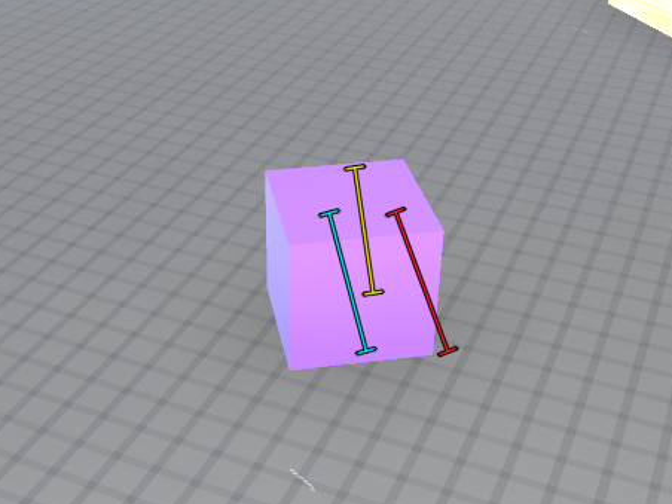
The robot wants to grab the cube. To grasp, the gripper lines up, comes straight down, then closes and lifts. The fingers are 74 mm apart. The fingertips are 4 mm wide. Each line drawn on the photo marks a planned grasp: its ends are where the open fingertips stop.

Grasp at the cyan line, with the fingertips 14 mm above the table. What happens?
It's held firmly, and lifts cleanly.
